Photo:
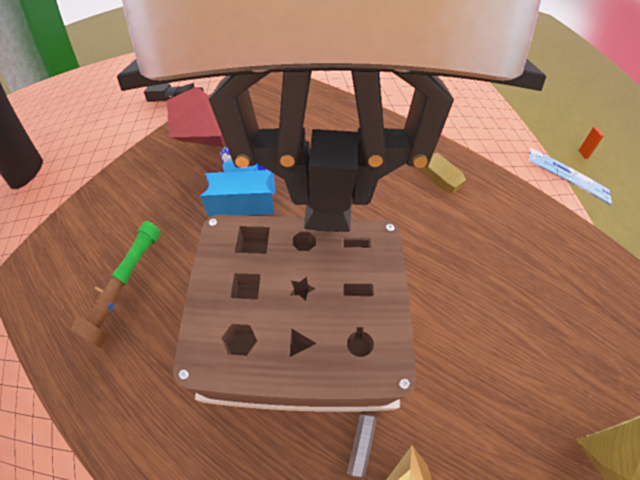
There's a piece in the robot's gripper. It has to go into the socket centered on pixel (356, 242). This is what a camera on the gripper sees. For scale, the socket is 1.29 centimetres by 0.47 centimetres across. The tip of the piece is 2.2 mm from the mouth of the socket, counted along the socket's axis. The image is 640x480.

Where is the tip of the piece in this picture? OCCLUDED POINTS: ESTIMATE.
[326, 227]
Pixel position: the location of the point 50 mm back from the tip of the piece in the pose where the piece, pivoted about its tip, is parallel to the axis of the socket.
[332, 150]
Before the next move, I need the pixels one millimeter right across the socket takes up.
2.0
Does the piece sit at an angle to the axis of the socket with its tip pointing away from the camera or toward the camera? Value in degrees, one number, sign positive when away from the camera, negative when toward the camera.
14.7
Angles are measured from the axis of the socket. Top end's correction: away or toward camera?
away
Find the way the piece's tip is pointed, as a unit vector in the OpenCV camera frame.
[-0.05, 0.34, 0.94]
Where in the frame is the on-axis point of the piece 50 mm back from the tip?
[331, 177]
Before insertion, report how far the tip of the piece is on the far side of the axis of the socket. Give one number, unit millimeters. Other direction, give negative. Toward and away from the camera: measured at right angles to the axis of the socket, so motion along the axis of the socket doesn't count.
5
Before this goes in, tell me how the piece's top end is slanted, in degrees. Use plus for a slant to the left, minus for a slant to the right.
-1.7°
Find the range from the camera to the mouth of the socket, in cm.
16.6 cm
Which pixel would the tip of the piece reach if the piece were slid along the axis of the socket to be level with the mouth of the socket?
[326, 229]
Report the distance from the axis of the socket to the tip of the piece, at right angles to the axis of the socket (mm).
16 mm
